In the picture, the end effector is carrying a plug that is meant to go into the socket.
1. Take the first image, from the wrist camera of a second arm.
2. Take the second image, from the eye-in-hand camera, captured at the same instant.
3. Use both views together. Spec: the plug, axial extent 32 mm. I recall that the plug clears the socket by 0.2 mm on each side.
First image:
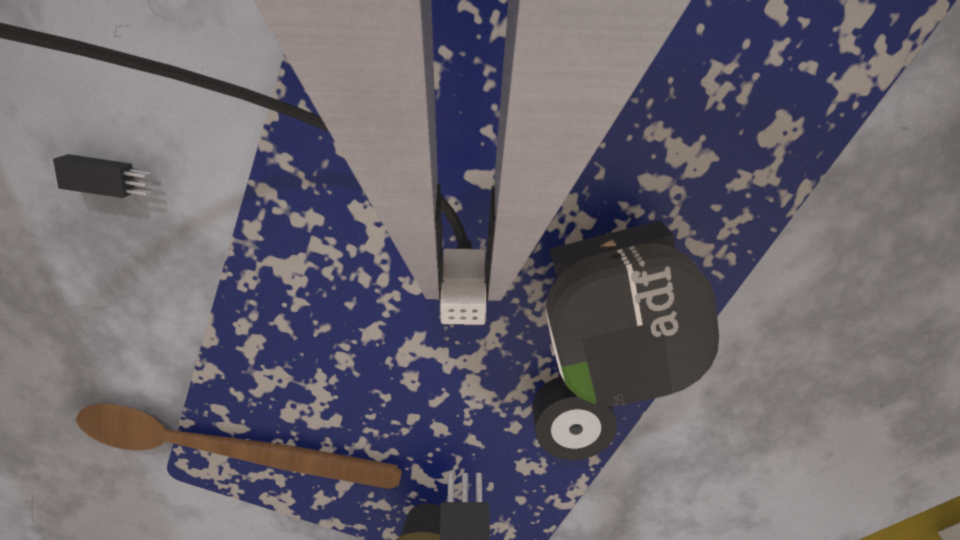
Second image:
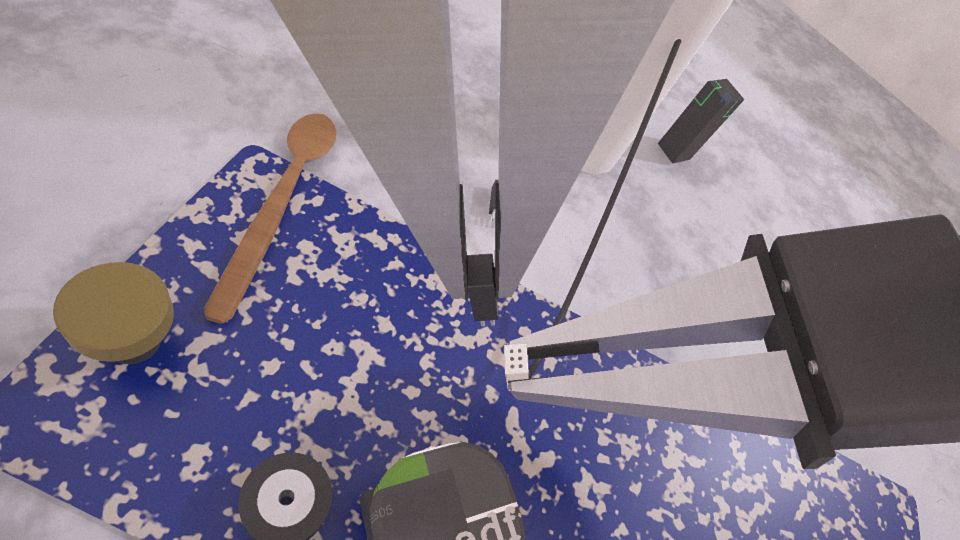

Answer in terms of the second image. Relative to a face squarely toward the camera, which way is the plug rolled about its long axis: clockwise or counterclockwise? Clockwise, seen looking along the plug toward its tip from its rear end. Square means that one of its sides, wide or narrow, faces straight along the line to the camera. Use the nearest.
clockwise
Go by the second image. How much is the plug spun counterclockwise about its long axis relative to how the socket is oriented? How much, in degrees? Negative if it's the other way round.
0
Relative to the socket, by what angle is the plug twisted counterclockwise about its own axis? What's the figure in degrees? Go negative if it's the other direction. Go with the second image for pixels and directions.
0
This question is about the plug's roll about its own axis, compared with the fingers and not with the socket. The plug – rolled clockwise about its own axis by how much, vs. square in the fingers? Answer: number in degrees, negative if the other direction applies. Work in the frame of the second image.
0
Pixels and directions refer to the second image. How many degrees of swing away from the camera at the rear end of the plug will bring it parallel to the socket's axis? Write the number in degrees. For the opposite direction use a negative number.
1
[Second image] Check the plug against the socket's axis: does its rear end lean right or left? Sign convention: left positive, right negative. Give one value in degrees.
-1
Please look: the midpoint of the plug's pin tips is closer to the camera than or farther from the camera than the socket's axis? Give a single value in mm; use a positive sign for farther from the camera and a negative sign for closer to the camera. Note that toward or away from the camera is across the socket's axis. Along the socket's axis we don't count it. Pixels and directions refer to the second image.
-0.5
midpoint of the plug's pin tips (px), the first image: [464, 476]
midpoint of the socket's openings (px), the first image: [463, 315]
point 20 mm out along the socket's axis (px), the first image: [461, 373]
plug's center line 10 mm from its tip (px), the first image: [464, 517]
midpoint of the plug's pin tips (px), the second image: [487, 315]
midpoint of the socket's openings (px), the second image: [515, 358]
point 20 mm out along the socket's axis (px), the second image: [513, 339]
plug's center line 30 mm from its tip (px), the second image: [480, 273]
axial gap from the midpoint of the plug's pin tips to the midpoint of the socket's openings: 45.1 mm
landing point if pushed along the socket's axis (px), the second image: [496, 362]
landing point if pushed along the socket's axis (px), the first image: [467, 331]
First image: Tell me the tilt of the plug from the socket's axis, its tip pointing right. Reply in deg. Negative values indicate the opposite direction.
-1
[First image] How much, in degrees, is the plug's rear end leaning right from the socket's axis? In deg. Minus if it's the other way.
1
